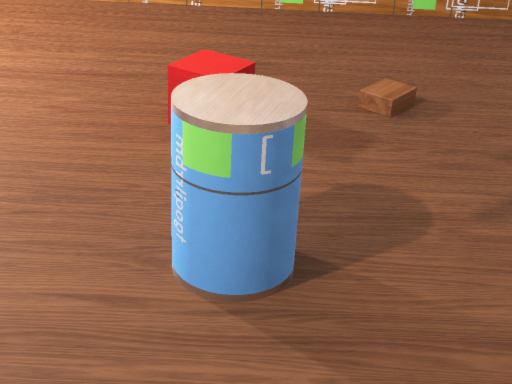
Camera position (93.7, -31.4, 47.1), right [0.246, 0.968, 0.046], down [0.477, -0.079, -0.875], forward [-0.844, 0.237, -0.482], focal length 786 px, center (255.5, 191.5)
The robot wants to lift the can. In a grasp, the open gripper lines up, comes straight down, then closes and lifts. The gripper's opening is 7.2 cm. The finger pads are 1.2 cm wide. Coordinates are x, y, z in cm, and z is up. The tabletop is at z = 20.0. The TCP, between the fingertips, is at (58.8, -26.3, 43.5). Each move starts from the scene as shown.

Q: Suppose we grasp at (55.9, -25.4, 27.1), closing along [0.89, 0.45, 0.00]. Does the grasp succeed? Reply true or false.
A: false

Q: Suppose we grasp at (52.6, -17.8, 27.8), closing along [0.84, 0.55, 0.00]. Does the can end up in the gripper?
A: No.
